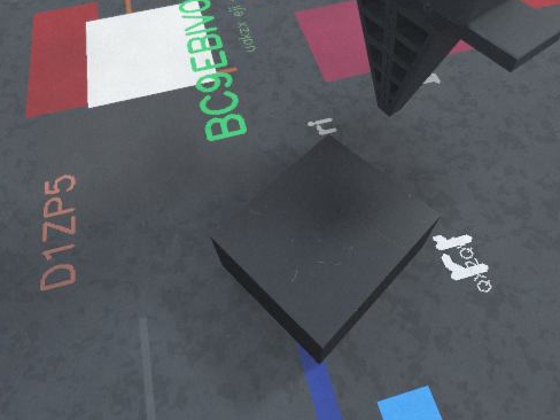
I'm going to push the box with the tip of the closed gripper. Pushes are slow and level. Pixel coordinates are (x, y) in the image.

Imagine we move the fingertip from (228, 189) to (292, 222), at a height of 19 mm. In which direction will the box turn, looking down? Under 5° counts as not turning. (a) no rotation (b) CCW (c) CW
a
